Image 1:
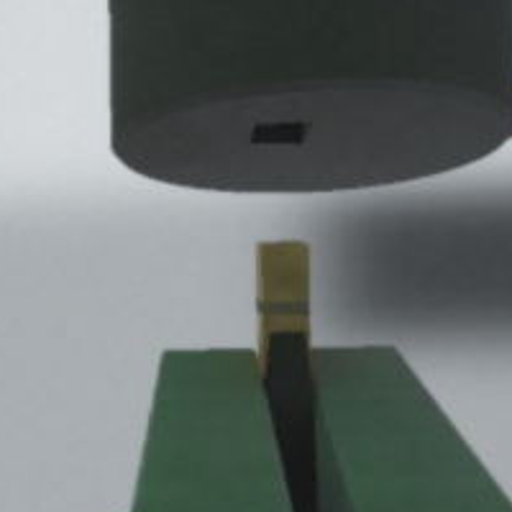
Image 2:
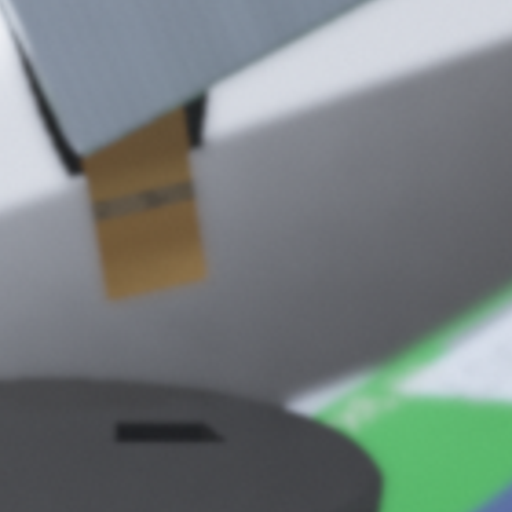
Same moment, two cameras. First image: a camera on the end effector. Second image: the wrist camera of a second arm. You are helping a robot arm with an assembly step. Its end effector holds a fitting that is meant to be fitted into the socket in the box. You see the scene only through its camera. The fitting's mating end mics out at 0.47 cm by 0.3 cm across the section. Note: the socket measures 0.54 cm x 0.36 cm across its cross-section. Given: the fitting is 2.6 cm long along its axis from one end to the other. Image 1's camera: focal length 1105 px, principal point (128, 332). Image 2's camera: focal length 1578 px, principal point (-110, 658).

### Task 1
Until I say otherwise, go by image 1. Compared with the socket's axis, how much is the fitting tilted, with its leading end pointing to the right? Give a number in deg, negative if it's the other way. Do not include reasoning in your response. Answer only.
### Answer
1
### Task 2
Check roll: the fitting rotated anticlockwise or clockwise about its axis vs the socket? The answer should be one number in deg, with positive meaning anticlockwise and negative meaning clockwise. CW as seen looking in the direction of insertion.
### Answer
0
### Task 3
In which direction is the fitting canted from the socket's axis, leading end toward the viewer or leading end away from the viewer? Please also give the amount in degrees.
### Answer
13 degrees toward
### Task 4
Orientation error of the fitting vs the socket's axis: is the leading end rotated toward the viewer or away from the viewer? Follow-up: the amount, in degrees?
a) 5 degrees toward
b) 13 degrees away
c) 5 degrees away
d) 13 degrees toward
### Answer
d
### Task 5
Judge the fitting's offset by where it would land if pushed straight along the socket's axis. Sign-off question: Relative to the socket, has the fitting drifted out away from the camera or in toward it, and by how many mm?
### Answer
Out away from the camera, 1.1 mm
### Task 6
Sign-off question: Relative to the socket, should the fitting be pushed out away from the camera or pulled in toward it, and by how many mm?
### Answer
In toward the camera, 1.1 mm
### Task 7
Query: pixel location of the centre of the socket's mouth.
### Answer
(279, 133)
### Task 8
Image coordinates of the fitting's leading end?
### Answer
(281, 242)
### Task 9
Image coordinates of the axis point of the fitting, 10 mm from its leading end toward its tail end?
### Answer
(283, 392)
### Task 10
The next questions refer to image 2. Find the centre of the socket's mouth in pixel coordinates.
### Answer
(165, 431)
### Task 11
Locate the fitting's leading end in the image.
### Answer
(152, 284)
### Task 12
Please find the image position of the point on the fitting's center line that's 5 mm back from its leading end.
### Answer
(134, 176)
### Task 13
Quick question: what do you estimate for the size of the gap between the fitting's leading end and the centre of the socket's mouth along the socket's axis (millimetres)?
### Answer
7.0
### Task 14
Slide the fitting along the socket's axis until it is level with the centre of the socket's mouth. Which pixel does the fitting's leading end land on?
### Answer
(142, 432)
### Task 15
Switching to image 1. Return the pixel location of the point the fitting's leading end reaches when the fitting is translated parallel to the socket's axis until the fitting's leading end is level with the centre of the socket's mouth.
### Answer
(278, 138)
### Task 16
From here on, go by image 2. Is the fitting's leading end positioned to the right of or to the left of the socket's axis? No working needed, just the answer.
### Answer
Left
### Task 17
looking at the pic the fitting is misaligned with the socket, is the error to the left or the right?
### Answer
to the left
